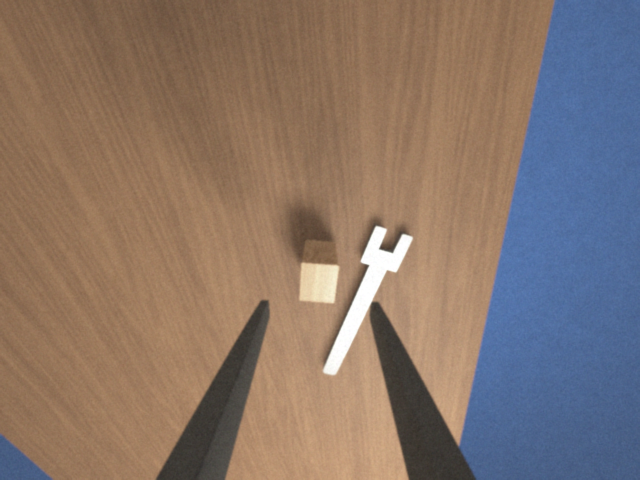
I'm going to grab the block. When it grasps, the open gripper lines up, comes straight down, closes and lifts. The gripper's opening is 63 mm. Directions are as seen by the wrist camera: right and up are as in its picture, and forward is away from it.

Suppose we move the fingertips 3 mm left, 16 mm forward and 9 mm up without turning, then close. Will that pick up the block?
No

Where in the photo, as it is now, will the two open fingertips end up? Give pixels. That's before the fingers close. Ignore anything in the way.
[270, 286] and [360, 288]

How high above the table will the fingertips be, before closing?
52 mm

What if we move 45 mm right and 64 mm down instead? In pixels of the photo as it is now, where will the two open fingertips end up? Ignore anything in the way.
[340, 409] and [441, 411]

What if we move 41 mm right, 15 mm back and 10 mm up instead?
[336, 296] and [449, 298]

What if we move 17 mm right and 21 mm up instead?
[296, 274] and [397, 275]

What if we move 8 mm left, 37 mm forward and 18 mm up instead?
[270, 270] and [349, 271]
